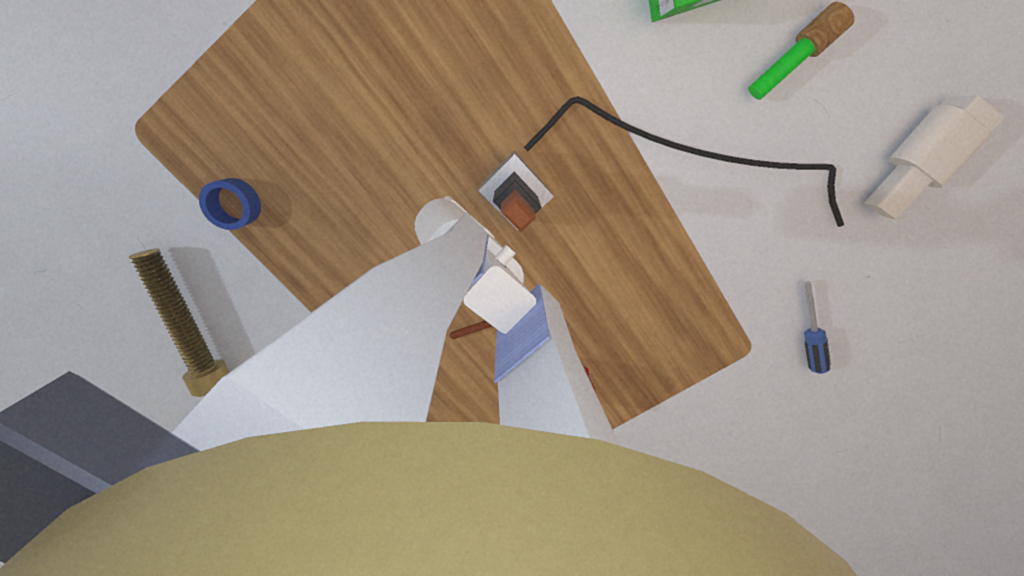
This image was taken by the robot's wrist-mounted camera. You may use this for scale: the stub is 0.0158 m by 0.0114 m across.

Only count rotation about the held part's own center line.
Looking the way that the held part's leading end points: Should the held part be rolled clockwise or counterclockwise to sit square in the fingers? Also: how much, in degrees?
2° clockwise
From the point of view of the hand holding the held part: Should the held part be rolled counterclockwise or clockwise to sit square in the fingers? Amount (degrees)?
2° clockwise
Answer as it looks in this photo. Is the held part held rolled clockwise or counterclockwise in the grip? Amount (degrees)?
2° counterclockwise
